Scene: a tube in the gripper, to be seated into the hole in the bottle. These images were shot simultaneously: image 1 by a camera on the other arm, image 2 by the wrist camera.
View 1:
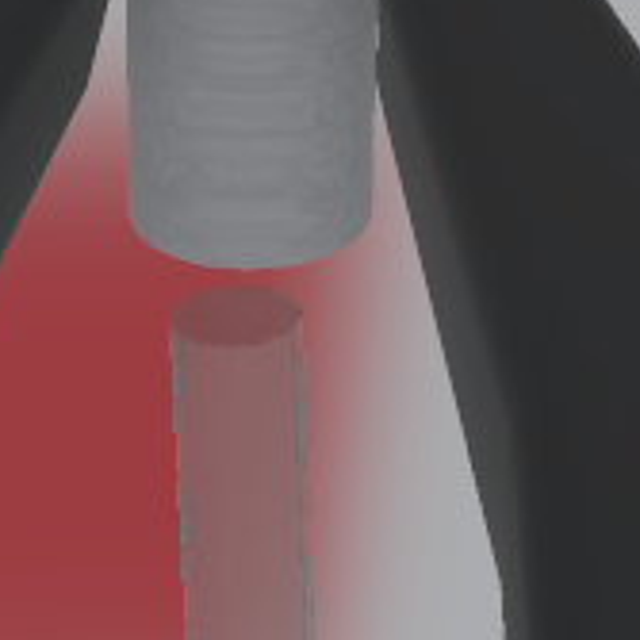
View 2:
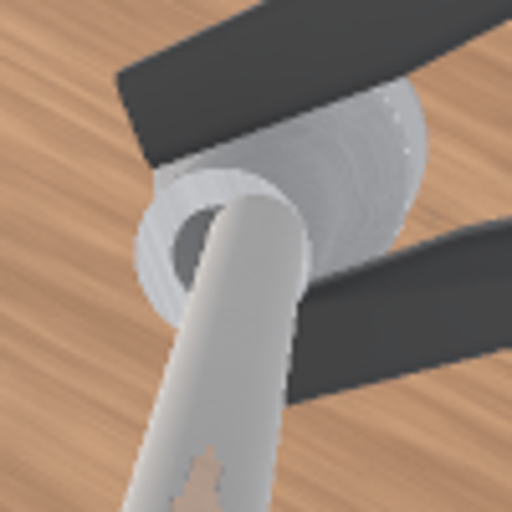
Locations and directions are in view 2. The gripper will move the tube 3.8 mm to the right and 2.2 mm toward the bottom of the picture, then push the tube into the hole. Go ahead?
No. That move goes the wrong way. Tilt the tube's rear end 4° to the left, pivoting on its leading end. Move the tube 3.8 mm to the left and 2.2 mm toward the bottom of the picture. Then push it straight in.
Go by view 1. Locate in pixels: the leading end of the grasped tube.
(236, 316)
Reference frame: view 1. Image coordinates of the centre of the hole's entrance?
(250, 208)
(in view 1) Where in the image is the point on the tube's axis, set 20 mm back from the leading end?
(248, 596)
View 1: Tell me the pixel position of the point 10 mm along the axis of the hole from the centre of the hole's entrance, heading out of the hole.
(250, 344)
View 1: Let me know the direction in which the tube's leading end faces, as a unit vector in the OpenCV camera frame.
[-0.03, -0.98, -0.21]
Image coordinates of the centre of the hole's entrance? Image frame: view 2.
(222, 256)
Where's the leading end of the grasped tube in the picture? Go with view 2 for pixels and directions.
(257, 242)
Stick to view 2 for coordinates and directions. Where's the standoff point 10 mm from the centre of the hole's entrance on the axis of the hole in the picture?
(207, 274)
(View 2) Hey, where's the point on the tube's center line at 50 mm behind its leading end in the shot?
(228, 367)
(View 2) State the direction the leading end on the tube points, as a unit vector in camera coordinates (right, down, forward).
[-0.01, -0.29, 0.96]
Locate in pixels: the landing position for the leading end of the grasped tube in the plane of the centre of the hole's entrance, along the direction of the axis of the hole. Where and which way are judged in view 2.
(264, 232)
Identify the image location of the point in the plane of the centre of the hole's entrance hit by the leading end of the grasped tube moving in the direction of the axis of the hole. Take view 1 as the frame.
(236, 240)
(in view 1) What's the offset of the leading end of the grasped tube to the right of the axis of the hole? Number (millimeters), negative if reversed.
-0.9
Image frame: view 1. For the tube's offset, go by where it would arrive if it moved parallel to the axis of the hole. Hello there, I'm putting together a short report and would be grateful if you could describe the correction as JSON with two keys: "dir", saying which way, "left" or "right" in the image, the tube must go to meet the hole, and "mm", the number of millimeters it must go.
{"dir": "right", "mm": 0.9}
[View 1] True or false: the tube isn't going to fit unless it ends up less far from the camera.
False
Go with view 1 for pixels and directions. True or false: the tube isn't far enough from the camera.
True
